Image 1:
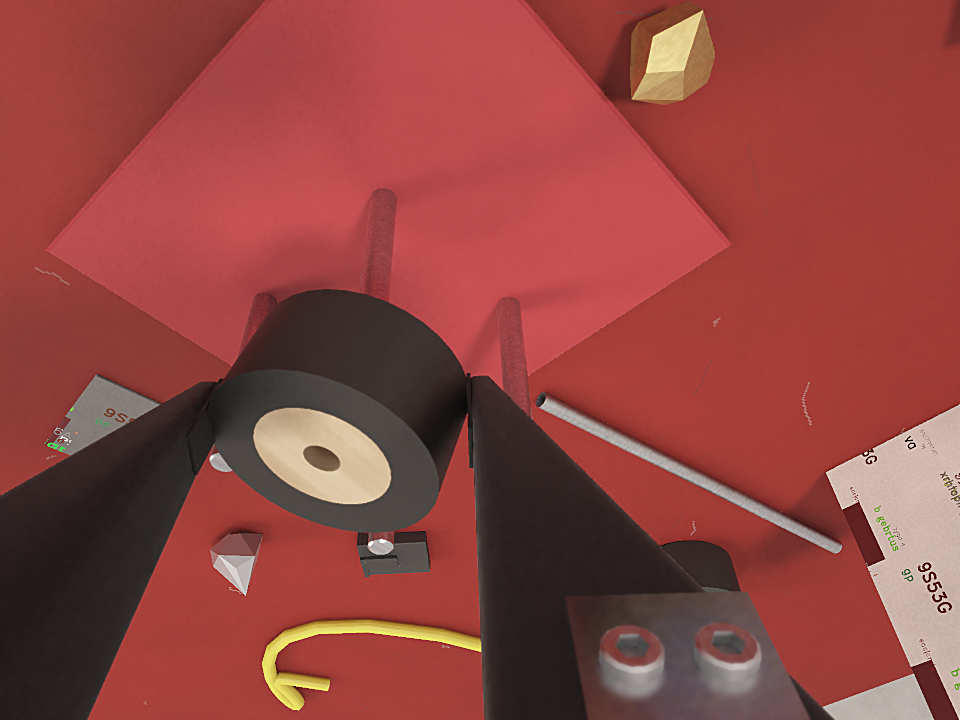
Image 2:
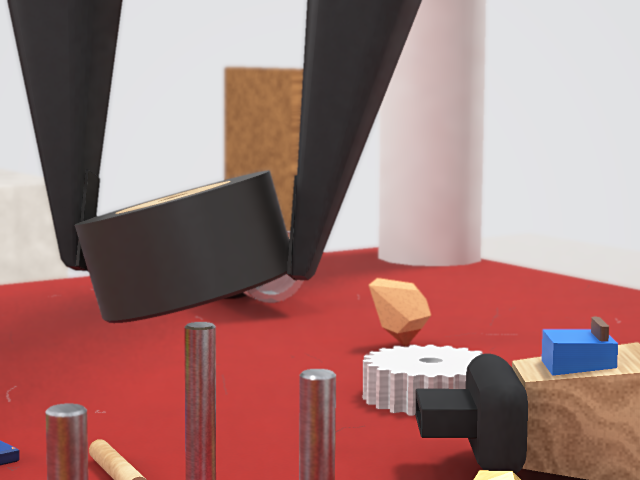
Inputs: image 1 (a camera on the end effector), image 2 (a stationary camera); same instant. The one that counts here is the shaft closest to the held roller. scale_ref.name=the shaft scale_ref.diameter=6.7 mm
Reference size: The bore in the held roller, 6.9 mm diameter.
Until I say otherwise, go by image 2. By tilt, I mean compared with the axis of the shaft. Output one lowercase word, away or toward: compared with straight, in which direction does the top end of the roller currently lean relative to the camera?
away

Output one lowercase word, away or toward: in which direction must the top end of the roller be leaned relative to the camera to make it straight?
toward

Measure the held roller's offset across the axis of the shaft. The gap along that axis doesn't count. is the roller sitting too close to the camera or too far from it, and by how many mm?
too far from the camera, 1 mm

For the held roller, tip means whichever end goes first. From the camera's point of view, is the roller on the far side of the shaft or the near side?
The far side

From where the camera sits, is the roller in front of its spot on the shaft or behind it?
behind

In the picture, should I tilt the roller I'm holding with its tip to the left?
Yes

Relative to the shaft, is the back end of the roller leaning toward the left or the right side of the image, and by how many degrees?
Toward the left side, 16 degrees

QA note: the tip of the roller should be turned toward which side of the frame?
Left
